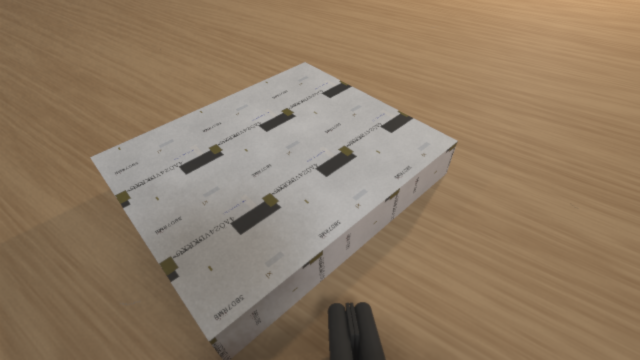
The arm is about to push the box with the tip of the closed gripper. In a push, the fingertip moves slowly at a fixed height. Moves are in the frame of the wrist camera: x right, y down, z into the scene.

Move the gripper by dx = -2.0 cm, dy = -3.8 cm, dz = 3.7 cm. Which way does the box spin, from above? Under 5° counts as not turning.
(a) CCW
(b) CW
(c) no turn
c

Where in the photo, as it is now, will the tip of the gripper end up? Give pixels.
[304, 218]

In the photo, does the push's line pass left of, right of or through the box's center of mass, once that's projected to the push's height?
Through it
